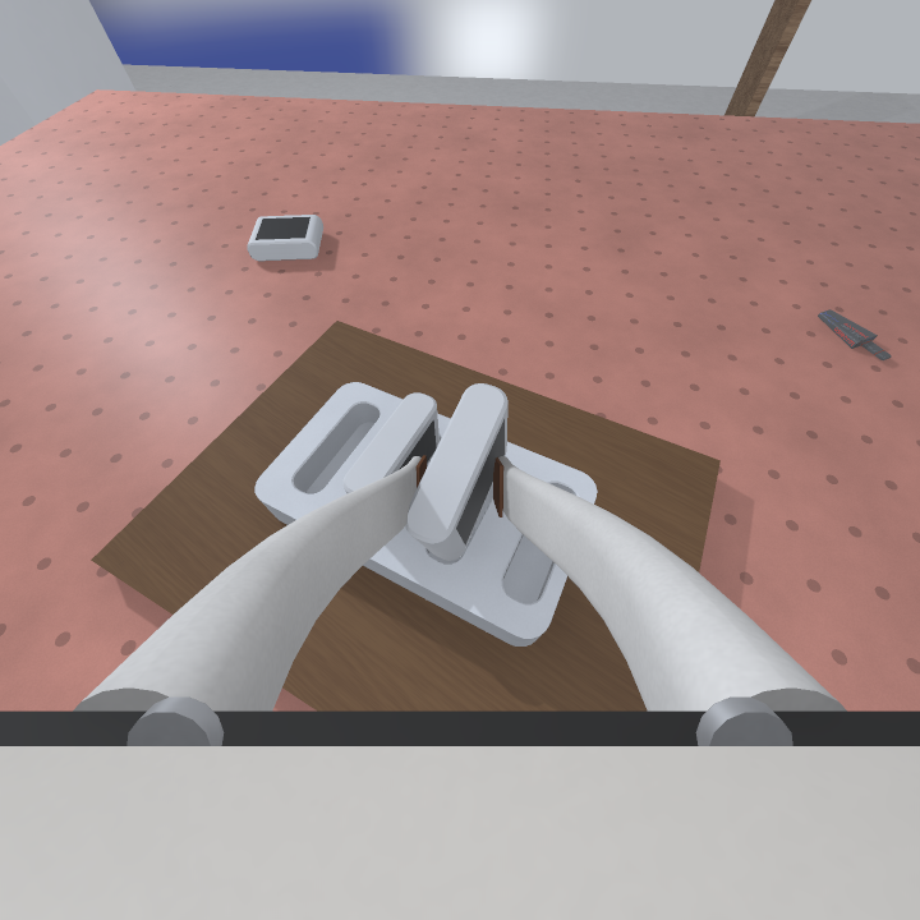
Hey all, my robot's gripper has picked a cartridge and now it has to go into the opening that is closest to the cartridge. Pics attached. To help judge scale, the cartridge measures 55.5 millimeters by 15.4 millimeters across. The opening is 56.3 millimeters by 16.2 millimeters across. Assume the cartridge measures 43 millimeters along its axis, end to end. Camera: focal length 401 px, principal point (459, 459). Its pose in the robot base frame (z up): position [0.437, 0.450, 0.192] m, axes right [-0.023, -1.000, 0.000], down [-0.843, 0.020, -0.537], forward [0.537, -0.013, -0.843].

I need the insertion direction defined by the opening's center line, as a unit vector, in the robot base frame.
[0.00, 0.00, -1.00]
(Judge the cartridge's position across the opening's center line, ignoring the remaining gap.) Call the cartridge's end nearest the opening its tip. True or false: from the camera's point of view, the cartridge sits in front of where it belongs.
True
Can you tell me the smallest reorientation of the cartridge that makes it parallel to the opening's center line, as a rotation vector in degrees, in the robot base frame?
[6, 11, 0]
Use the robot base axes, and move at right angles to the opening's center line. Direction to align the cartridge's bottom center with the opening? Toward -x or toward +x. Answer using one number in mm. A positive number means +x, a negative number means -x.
1.9
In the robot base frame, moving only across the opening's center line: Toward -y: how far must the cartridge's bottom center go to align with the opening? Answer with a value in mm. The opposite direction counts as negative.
0.0
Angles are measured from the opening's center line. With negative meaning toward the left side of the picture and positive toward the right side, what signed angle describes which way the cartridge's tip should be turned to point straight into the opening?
-5°
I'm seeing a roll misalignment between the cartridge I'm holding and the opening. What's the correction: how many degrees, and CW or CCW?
3° CW
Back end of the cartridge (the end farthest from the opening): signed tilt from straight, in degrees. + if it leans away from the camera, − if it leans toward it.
-12°
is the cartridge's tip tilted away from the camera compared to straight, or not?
yes
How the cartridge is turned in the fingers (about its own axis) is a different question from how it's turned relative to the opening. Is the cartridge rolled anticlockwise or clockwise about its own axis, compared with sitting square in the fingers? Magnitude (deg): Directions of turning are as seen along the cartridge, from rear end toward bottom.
clockwise, 24°
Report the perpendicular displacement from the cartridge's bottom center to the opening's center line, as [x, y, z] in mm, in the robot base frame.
[1.9, 0.0, 0.0]
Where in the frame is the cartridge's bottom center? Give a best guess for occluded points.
(468, 494)
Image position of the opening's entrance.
(468, 503)
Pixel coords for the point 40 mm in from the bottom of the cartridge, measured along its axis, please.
(458, 459)
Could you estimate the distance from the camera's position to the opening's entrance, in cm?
17.7 cm
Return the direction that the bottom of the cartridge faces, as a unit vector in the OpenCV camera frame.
[0.10, 0.36, 0.93]
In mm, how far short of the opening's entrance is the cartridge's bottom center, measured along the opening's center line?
12.0 mm
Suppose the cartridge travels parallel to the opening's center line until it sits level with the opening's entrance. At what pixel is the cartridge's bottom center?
(468, 507)
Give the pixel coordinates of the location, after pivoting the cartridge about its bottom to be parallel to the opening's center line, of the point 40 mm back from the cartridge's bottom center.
(471, 437)
